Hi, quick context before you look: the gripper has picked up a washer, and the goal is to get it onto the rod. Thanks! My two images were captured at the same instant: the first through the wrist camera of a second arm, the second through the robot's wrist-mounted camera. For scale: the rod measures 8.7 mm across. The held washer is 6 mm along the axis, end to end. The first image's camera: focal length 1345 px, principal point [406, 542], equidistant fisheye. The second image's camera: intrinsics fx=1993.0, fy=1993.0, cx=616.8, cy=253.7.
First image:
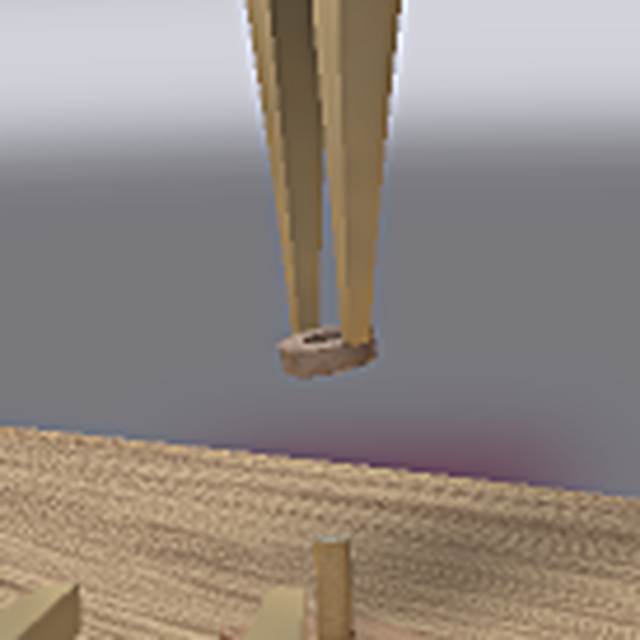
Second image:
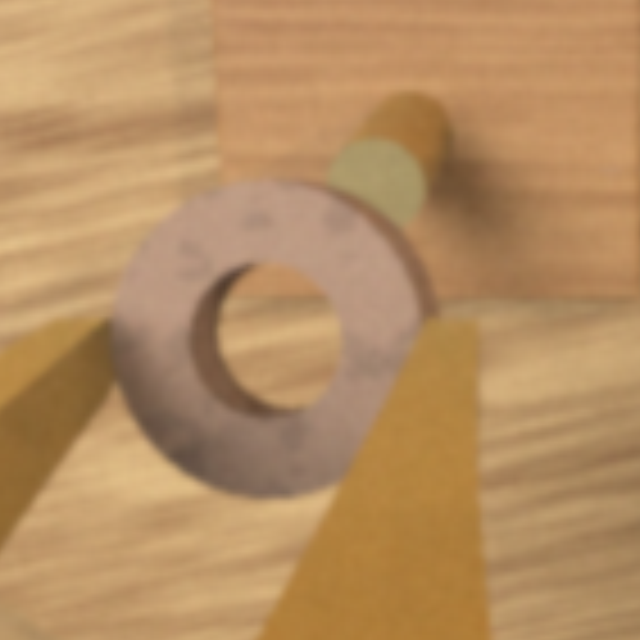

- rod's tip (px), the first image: [331, 538]
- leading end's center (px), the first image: [330, 363]
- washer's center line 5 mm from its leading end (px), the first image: [326, 342]
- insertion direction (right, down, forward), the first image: [0.02, 0.98, 0.19]
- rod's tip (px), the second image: [376, 186]
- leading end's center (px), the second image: [291, 332]
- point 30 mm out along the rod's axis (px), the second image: [317, 277]
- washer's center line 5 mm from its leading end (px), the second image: [270, 339]
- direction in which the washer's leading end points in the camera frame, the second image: [0.12, -0.05, 0.99]
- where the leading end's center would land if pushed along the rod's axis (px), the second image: [375, 198]
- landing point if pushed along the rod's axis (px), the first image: [336, 537]
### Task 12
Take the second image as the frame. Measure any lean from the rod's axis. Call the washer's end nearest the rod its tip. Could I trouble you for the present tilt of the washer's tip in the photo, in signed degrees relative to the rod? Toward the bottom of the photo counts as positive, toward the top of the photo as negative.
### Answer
+12°
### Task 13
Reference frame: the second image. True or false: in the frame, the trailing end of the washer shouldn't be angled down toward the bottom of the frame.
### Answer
False
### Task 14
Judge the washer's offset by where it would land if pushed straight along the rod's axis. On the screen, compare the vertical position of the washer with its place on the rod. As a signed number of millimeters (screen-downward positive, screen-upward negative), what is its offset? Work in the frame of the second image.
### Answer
+1.1 mm
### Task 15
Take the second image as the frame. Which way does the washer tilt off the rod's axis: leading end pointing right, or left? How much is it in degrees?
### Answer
right, 5 degrees
